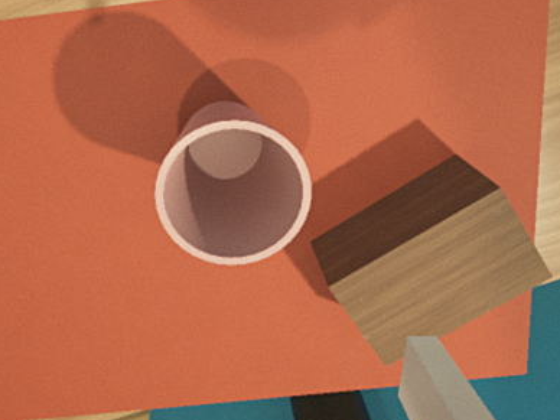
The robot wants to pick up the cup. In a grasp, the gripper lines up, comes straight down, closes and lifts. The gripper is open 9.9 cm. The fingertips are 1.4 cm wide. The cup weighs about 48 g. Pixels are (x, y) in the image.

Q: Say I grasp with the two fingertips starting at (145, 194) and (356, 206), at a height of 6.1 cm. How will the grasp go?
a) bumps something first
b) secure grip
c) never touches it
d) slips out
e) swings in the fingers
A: b
